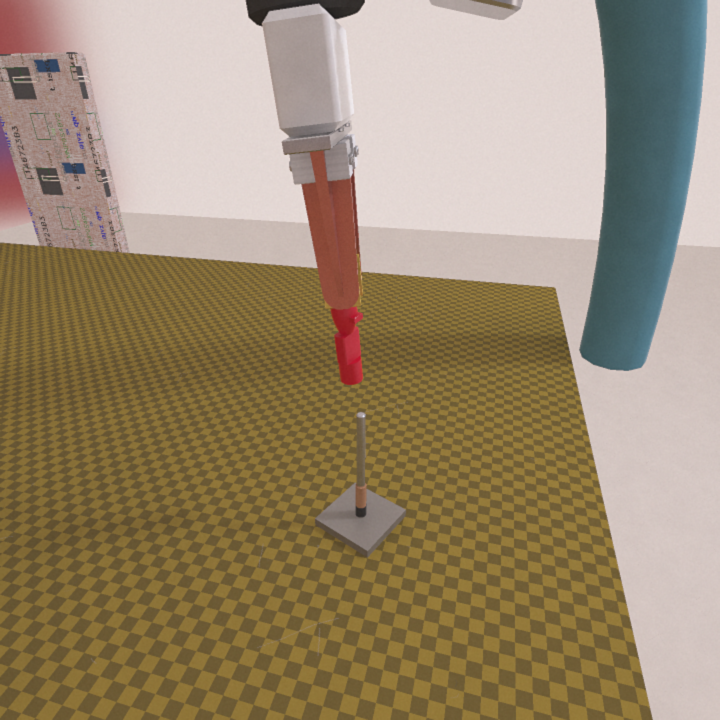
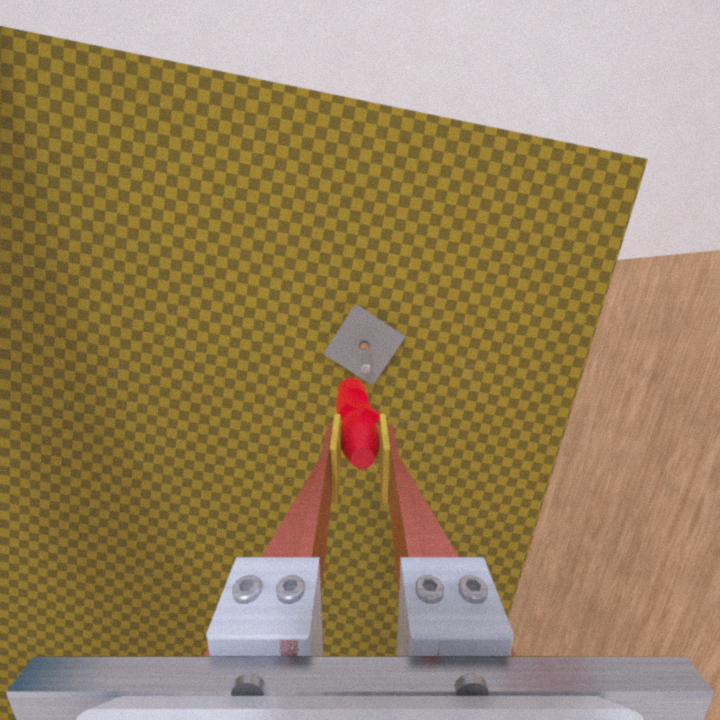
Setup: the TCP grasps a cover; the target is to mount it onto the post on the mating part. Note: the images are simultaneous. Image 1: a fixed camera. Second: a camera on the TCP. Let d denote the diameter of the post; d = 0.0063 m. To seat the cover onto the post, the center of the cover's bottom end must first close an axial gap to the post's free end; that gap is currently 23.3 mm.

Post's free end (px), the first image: (360, 414)
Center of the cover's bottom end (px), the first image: (351, 378)
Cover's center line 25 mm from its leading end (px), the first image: (348, 347)
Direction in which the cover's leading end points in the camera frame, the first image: [0.09, 0.83, 0.55]
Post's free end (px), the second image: (365, 369)
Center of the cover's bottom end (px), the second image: (351, 390)
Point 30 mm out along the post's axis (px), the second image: (366, 381)
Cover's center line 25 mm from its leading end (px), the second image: (354, 408)
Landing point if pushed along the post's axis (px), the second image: (352, 380)
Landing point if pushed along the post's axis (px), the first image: (352, 407)
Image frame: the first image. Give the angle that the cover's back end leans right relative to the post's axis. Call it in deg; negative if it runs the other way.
-5
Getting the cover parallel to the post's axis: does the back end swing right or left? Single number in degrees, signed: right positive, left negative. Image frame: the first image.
5
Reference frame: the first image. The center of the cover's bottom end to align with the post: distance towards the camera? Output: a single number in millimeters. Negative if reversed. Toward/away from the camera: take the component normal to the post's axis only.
8.9
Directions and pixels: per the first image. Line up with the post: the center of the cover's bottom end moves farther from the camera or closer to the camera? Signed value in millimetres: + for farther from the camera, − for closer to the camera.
-8.9
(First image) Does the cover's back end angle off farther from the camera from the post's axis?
No
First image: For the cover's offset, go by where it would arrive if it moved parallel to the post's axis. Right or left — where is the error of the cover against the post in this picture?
Left
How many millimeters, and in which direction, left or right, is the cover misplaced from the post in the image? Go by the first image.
6.2 mm, left
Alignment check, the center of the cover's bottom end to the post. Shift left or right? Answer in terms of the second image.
Right
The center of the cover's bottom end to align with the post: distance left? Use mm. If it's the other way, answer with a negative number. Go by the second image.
-8.4
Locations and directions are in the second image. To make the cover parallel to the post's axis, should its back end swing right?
No
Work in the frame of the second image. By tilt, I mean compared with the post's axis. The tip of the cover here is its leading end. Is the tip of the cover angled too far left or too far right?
Too far left
